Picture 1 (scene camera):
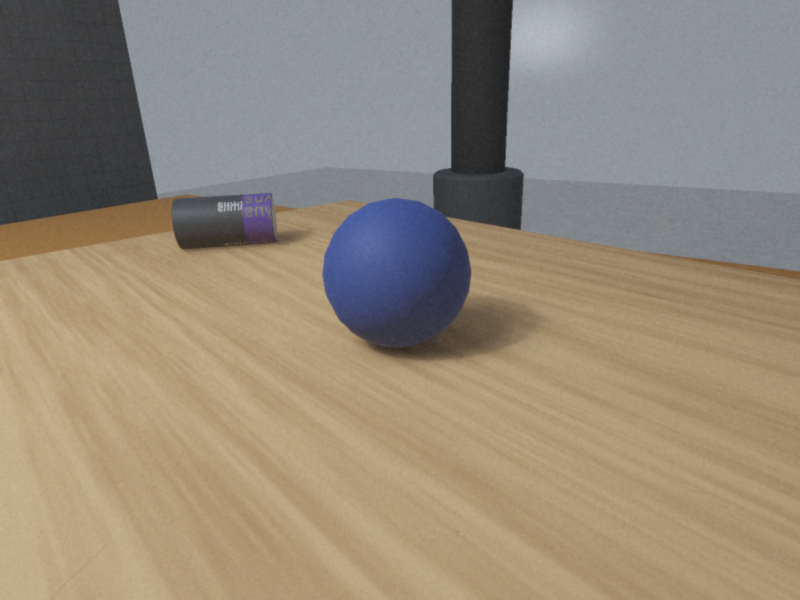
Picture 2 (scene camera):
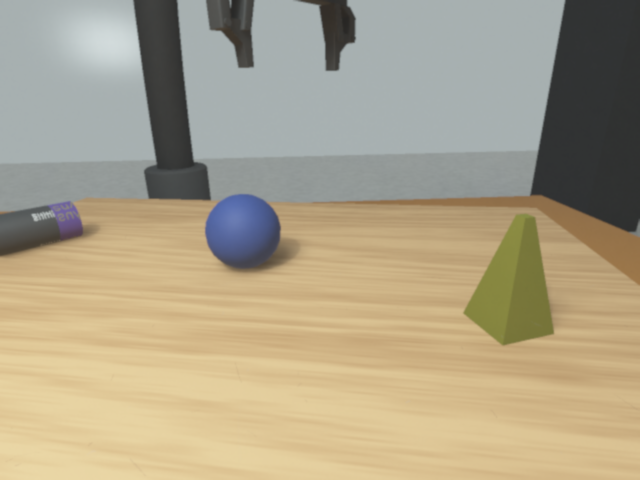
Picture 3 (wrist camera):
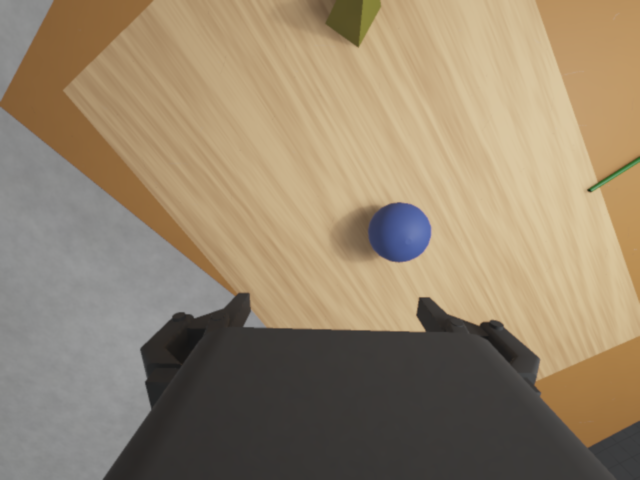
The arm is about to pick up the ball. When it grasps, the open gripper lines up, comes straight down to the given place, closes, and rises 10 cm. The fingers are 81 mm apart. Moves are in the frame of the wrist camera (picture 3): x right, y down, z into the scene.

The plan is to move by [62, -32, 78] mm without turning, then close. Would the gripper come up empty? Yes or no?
Yes

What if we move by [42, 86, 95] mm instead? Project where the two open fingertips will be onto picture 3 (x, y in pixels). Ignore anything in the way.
[329, 373] and [422, 376]

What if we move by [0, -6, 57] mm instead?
[272, 274] and [385, 276]

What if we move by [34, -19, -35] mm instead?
[321, 274] and [558, 280]

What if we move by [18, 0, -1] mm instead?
[286, 303] and [455, 307]
